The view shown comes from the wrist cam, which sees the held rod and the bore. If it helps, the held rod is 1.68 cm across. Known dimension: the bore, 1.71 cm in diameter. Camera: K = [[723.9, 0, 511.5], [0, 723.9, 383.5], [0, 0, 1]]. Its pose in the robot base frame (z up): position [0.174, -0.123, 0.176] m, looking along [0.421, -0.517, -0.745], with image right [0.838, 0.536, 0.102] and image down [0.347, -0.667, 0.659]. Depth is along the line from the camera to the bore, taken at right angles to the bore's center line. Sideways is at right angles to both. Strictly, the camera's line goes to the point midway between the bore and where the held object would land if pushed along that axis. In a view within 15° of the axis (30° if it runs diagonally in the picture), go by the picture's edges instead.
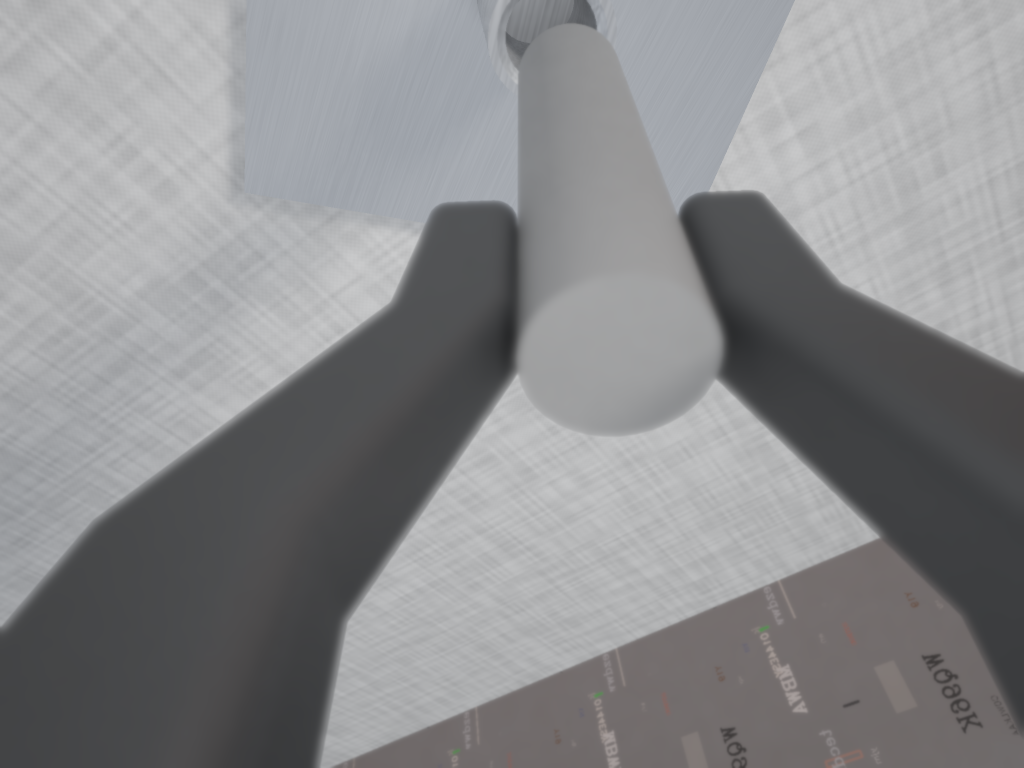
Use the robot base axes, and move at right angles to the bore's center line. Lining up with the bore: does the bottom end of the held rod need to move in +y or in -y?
+y
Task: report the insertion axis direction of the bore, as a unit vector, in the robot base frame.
[0.00, 0.00, -1.00]
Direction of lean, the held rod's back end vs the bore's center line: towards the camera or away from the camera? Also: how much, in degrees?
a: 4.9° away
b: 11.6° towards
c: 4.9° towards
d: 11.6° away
c
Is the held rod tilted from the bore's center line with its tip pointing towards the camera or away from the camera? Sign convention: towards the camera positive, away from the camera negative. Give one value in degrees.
-4.9
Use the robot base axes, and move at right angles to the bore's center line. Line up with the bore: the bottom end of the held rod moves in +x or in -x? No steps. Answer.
-x
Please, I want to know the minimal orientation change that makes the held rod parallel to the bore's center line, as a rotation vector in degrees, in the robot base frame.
[-1, 6, 0]
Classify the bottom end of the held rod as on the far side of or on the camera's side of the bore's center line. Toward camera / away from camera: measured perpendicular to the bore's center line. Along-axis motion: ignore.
far side
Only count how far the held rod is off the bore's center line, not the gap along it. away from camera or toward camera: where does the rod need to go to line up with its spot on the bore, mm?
toward camera, 1 mm
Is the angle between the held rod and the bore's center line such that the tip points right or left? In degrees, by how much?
right, 4.4°
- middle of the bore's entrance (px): (552, 39)
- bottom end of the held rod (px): (568, 79)
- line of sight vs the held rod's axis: 16.9°
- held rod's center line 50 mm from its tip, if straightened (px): (640, 232)
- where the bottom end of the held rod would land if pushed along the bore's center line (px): (553, 44)
